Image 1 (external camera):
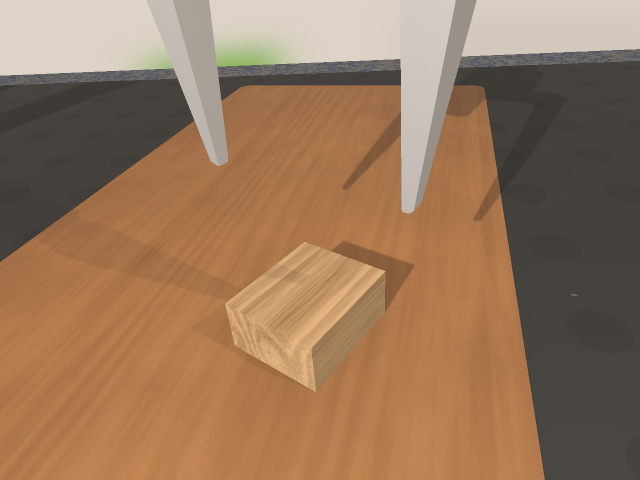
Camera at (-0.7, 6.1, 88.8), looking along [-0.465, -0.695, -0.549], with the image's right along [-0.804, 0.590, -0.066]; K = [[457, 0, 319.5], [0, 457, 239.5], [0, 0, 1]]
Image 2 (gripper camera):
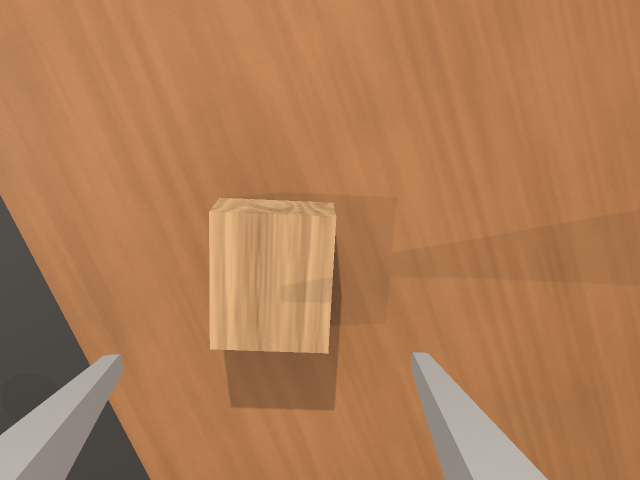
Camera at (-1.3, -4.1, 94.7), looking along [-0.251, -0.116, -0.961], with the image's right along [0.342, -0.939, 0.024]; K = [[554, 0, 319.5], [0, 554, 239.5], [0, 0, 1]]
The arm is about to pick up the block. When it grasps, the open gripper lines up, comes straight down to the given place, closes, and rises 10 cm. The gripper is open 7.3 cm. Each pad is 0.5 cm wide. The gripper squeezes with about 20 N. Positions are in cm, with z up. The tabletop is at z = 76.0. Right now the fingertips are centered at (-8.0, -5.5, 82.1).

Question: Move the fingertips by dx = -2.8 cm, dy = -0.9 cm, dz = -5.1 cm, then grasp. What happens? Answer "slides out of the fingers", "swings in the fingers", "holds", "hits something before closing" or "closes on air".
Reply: closes on air

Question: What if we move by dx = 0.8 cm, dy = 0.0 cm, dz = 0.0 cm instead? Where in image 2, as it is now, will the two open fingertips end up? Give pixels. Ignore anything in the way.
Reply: (130, 334) and (423, 332)

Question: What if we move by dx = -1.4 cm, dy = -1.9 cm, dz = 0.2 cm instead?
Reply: (175, 434) and (457, 431)

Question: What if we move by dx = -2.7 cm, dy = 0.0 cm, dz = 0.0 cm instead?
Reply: (95, 450) and (371, 447)

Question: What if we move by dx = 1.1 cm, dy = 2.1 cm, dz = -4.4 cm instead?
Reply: (110, 246) and (339, 245)

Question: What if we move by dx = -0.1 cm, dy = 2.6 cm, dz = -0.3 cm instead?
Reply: (22, 327) and (313, 325)

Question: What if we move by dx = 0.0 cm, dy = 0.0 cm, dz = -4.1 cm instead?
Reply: (162, 299) and (388, 298)
